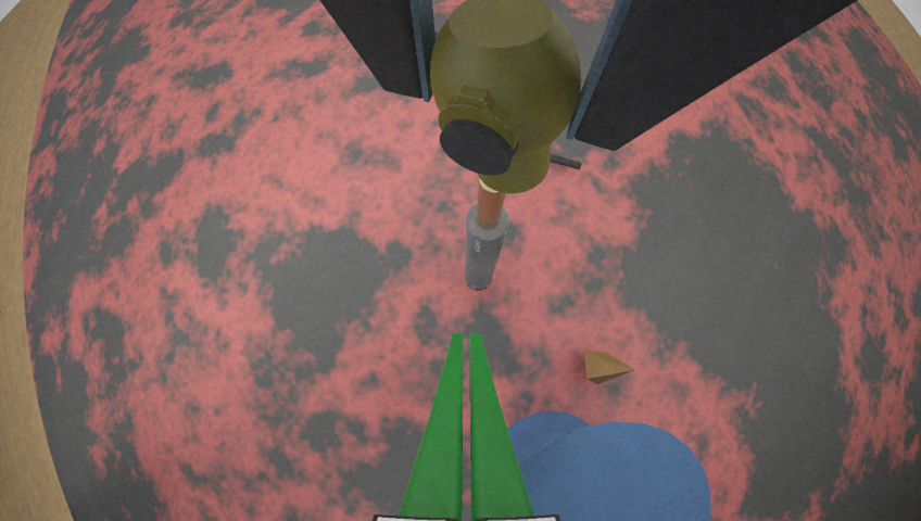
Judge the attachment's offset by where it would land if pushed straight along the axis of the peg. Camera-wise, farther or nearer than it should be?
Nearer
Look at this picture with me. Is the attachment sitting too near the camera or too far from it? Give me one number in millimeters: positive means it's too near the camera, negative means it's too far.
+10.7 mm
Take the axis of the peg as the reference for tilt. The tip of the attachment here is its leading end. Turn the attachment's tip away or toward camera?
away
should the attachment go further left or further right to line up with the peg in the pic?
further left
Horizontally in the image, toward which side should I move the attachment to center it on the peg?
The left.
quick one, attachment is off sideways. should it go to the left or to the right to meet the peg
to the left
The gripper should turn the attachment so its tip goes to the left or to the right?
So the tip goes to the left.
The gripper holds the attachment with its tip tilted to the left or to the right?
The tip is tilted to the right.
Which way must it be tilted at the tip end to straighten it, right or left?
left
